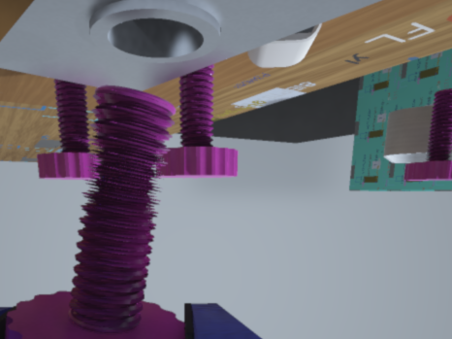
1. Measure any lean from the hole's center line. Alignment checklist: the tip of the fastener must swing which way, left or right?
left

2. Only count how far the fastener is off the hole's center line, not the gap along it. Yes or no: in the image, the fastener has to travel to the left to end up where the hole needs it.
No

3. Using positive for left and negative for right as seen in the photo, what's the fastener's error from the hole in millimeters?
+3.9 mm

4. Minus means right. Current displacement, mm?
3.9 mm

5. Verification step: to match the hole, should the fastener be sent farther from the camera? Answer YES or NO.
NO

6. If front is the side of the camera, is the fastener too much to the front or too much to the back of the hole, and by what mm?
Too much to the back, 3.9 mm.
